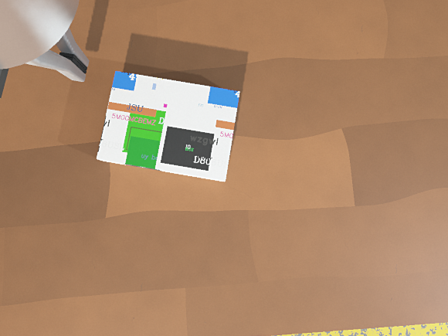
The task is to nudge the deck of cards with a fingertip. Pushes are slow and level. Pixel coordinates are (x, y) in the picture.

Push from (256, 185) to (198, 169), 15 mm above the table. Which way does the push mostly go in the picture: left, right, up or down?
left

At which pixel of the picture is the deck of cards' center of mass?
(170, 126)

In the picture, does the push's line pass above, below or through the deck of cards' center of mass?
Below it

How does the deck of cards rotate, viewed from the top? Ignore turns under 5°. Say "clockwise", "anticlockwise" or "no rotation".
clockwise
